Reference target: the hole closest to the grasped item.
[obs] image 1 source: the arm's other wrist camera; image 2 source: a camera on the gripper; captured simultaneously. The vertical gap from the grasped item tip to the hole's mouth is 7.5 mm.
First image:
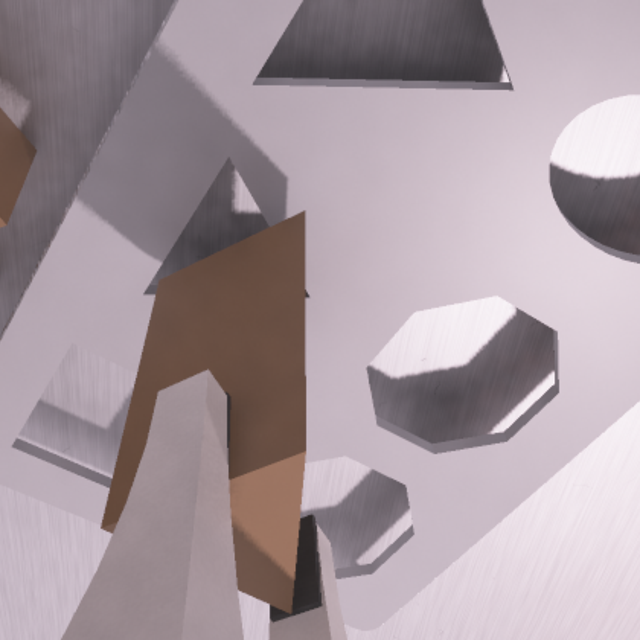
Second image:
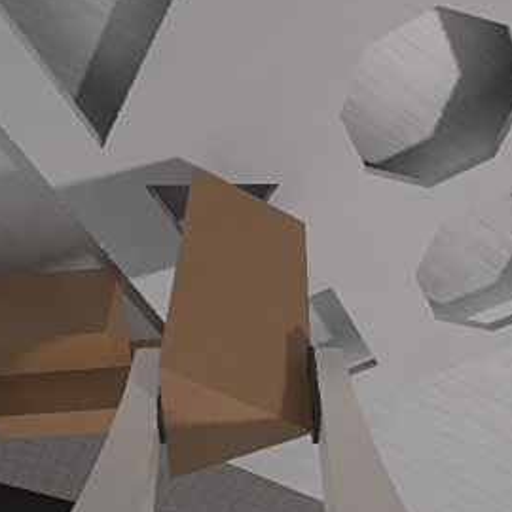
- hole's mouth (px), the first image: (227, 253)
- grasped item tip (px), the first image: (252, 284)
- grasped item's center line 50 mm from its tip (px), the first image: (242, 410)
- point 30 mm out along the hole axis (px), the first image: (225, 321)
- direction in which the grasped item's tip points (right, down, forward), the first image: [0.06, -0.65, 0.76]
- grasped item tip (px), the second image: (232, 221)
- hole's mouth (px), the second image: (212, 218)
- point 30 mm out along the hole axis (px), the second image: (209, 272)
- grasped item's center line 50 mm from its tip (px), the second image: (223, 326)
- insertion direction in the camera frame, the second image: [0.02, -0.67, 0.74]
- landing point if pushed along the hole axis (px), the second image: (233, 209)
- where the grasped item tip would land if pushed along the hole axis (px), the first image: (252, 268)
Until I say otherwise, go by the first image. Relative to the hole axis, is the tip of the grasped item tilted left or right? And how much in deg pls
right, 3°
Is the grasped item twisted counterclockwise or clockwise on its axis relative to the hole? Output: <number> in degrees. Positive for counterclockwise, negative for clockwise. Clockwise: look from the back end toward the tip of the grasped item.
-30
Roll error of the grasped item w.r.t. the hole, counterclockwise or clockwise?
clockwise
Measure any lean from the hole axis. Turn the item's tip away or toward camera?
toward
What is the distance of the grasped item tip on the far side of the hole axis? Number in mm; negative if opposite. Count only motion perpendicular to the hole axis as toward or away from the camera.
+4.1
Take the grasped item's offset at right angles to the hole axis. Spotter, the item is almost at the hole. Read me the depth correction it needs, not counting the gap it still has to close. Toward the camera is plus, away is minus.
+4.1 mm
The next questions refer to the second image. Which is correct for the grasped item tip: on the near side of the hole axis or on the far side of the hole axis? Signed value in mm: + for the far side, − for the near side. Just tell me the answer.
-3.7
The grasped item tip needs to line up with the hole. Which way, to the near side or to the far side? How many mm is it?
far side, 3.7 mm
